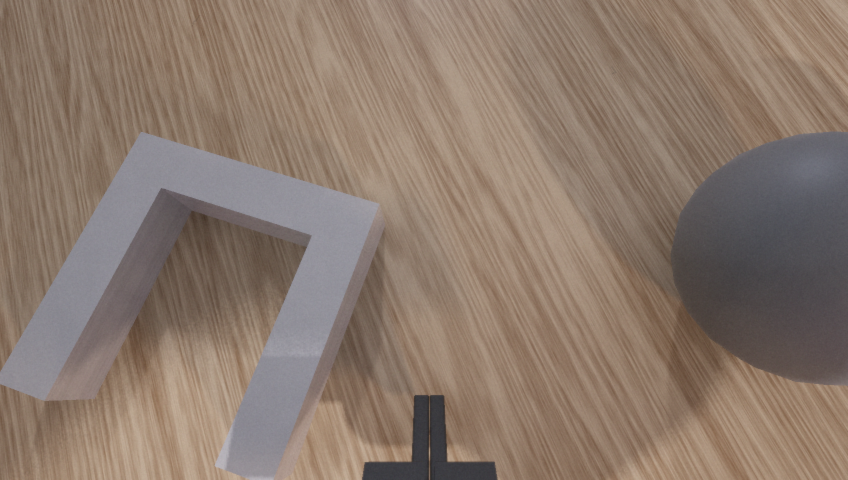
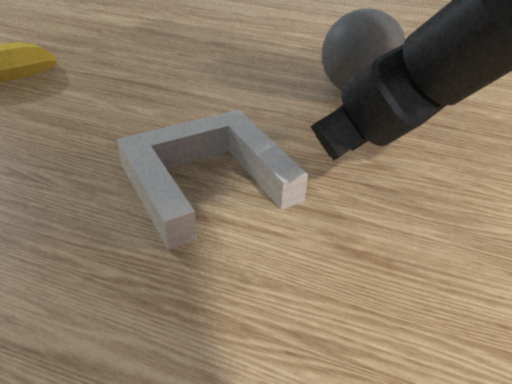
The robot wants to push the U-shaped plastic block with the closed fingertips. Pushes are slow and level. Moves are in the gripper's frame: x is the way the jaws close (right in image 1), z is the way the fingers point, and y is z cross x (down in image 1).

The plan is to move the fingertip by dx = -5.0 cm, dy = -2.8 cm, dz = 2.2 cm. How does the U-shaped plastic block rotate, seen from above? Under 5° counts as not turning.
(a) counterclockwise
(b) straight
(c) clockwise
b
